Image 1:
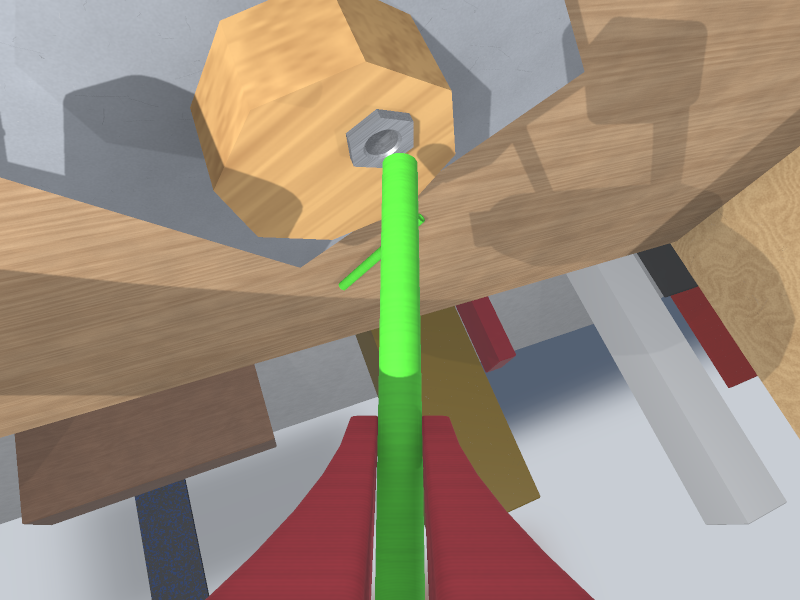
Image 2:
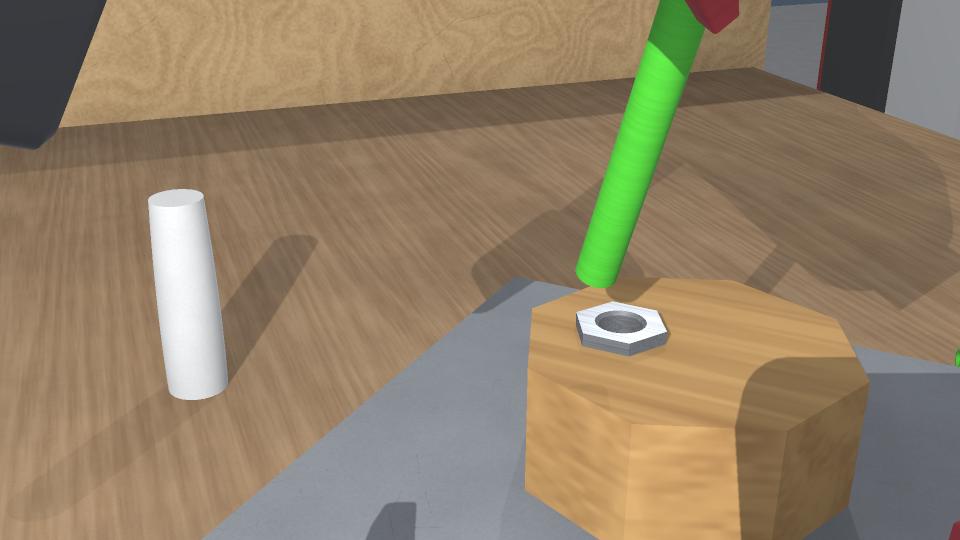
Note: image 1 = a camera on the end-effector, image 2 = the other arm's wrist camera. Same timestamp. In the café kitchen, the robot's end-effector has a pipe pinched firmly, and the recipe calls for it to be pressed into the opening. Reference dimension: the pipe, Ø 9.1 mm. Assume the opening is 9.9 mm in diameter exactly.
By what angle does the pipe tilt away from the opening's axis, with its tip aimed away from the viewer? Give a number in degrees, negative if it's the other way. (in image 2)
17
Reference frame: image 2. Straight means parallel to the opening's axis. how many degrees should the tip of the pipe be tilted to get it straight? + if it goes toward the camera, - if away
+17°
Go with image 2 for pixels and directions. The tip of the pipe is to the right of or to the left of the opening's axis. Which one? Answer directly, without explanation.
Left
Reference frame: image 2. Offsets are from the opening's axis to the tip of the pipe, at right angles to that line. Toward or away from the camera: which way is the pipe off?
Toward the camera
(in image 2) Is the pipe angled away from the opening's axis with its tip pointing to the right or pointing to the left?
Left
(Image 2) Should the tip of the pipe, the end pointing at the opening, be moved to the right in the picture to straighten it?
Yes
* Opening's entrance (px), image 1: (382, 144)
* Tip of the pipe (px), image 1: (400, 164)
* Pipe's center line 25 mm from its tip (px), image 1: (400, 250)
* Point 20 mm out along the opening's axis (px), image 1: (408, 201)
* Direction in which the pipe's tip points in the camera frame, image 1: [0.00, -0.92, 0.39]
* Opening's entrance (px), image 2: (620, 321)
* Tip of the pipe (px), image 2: (596, 273)
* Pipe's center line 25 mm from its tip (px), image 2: (626, 181)
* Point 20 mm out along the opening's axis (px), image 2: (626, 238)
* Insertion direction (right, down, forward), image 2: [0.00, 0.92, 0.40]
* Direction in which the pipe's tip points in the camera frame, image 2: [-0.16, 0.73, 0.66]
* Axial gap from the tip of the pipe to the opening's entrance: 13.5 mm
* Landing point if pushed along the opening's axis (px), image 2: (593, 329)
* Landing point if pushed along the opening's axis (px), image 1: (382, 125)
